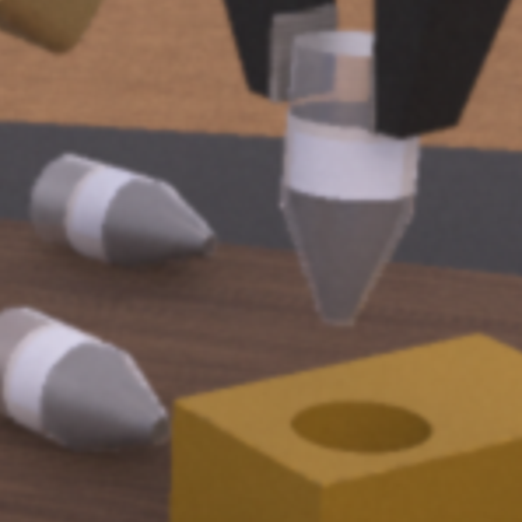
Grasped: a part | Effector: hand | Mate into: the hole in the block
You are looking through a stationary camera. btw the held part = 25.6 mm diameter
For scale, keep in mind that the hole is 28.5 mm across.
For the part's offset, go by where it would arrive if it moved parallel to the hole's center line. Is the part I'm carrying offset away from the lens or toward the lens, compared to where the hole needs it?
It's offset toward the lens.
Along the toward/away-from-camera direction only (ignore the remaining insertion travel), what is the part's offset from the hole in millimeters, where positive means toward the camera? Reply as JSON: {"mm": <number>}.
{"mm": 5.9}
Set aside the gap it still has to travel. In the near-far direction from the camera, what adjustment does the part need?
Move it farther from the camera.
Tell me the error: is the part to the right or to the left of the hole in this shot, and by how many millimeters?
To the left, 5.7 millimeters
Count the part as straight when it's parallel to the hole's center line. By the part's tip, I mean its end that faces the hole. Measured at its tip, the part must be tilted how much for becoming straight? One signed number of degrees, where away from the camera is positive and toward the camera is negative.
+3.8°
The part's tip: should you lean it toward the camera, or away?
away
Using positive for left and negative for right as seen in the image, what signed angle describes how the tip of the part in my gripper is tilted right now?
2.1°
